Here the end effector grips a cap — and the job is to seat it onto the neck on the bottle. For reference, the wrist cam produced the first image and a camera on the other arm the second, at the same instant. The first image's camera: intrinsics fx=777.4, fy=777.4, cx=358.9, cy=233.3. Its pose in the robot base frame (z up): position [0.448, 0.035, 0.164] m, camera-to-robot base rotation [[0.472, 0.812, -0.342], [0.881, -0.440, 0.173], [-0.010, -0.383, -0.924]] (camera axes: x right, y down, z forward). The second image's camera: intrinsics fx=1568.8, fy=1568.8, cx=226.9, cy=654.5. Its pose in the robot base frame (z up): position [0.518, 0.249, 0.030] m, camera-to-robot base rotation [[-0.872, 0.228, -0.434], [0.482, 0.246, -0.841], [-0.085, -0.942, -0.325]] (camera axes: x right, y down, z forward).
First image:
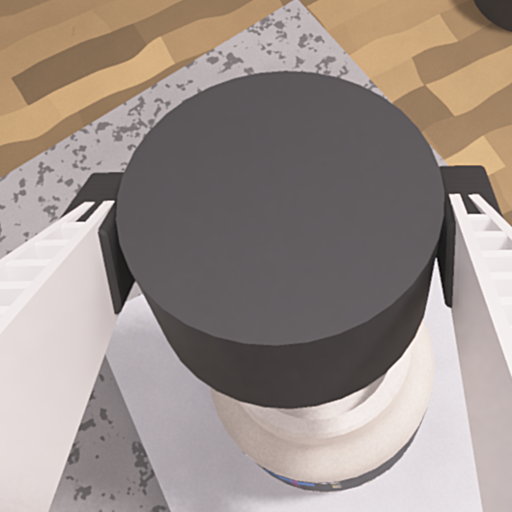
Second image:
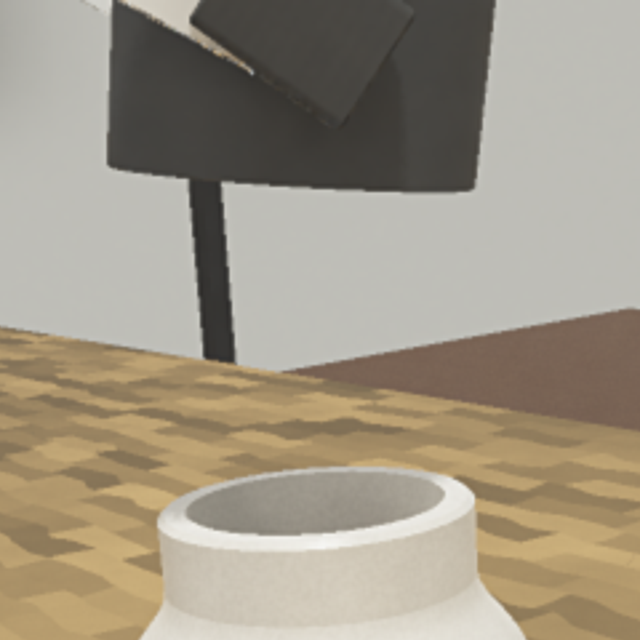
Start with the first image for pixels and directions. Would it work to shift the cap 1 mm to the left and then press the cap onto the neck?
Not yet. That move goes the wrong way. Tilt the cap's upper end 3 degrees to the left and 8 degrees toward the viewer, pivoting on its leading end. Shift the cap 1 mm to the right. Then slide it straight on.
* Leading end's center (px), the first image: (293, 277)
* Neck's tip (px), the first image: (315, 339)
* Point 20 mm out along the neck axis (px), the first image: (310, 316)
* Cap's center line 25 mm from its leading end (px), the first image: (283, 207)
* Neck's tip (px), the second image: (314, 501)
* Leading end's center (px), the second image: (290, 177)
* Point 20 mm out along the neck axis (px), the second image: (305, 370)
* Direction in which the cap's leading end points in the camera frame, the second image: [-0.06, 0.94, 0.34]
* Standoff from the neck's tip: 48 mm
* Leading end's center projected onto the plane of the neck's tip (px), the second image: (312, 499)
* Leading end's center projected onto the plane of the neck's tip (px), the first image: (310, 339)
